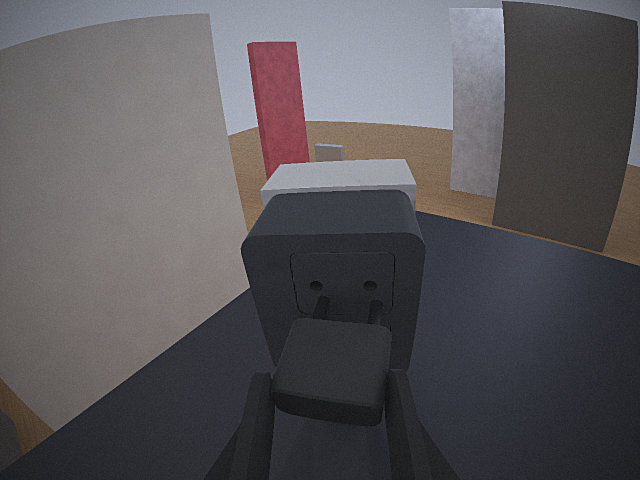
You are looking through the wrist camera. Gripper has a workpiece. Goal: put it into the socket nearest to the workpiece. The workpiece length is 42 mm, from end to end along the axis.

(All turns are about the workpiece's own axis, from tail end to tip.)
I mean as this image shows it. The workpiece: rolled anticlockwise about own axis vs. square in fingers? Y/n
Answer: Yes
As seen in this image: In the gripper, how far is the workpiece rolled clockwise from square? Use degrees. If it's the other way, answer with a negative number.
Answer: -5
